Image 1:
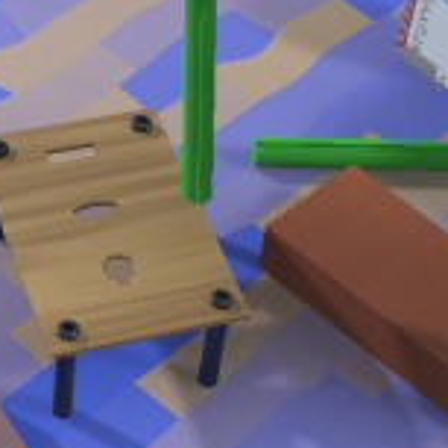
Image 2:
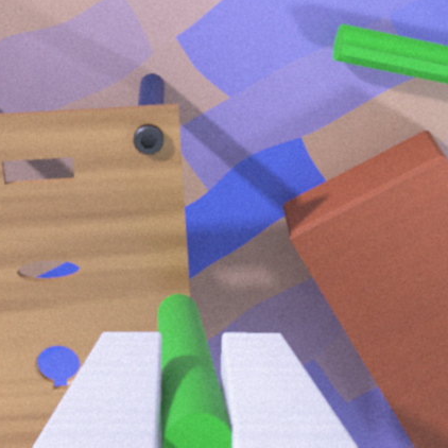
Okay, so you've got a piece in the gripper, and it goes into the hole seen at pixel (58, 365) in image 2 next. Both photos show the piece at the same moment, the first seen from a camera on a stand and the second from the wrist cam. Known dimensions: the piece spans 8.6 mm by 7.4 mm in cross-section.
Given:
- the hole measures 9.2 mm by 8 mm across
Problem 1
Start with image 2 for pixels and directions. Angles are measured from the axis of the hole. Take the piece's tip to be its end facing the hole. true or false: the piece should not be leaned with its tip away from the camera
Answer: true
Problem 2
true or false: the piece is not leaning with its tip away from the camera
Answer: false
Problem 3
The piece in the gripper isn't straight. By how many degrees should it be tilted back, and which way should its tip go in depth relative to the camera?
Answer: 21°, tip toward the camera
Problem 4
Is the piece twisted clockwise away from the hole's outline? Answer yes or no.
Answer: Yes
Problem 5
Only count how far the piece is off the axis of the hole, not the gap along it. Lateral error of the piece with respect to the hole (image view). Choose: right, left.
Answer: Right
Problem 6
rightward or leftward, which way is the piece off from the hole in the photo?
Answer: rightward
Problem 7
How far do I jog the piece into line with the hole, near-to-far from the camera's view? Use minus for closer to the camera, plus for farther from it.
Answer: +16.1 mm
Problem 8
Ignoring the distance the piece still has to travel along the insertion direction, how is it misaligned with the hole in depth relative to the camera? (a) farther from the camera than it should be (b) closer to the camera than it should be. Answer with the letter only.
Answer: b
